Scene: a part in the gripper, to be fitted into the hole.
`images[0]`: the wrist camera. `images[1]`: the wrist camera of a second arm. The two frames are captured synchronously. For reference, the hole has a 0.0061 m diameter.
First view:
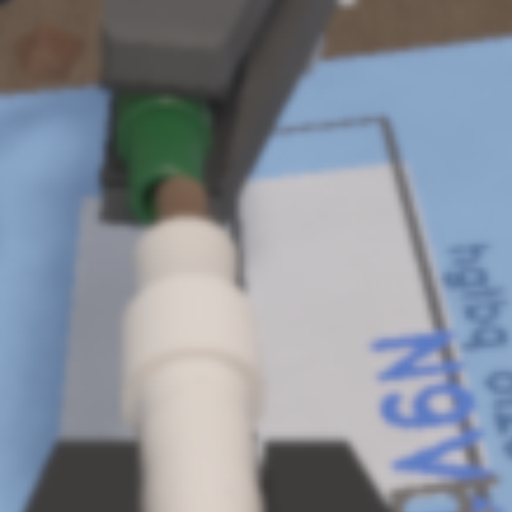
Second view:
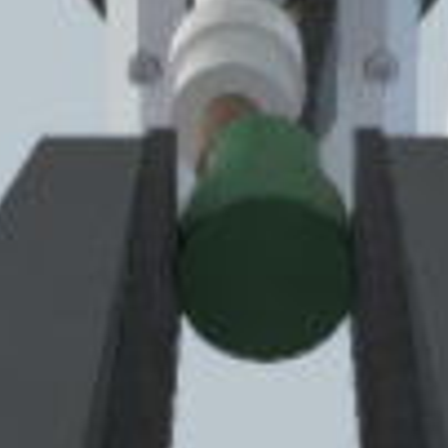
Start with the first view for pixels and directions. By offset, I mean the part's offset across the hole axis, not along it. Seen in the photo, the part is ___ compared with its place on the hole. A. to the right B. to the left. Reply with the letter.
A
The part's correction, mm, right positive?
-1.7 mm
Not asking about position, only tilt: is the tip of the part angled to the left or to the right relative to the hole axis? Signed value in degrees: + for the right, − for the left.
0
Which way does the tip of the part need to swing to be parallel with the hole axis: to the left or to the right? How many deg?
0°
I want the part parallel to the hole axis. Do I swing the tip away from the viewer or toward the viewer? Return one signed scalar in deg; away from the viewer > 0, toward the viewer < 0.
0
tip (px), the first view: (181, 196)
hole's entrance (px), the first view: (166, 201)
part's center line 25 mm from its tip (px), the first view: (189, 326)
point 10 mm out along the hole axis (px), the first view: (168, 248)
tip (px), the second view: (229, 170)
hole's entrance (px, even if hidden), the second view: (265, 166)
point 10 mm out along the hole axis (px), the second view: (265, 130)
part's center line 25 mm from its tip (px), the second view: (234, 89)
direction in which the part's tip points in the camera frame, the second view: [0.00, 0.28, -0.96]
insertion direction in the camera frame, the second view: [0.00, 0.28, -0.96]
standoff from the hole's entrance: 3.5 mm
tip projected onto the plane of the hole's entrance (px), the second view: (228, 184)
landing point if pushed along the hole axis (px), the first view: (180, 181)
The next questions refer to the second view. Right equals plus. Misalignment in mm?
-2.8 mm
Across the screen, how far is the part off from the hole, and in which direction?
2.8 mm to the left
